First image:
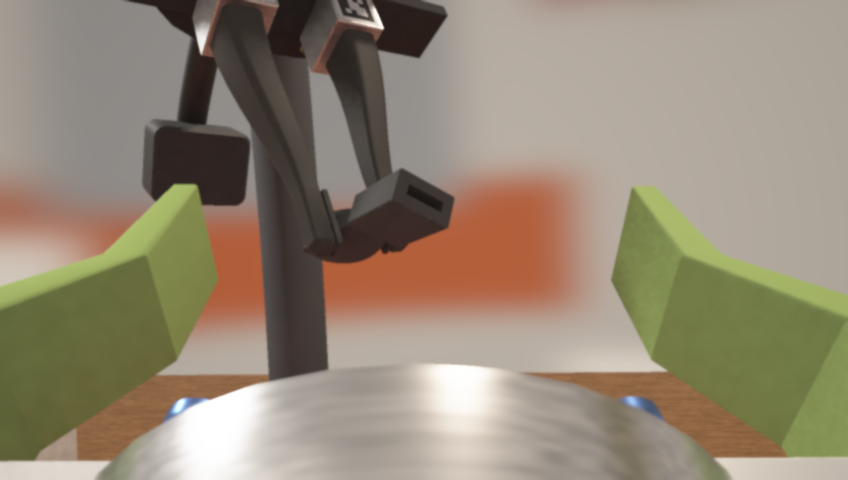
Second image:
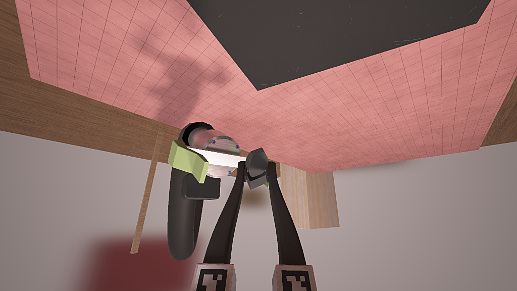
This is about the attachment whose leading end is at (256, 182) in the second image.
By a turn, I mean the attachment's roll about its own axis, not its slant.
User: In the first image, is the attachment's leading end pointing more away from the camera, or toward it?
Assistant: Toward

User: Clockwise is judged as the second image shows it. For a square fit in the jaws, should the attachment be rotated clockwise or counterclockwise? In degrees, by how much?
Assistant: Clockwise, 26°

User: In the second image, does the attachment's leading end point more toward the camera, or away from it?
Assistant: Away
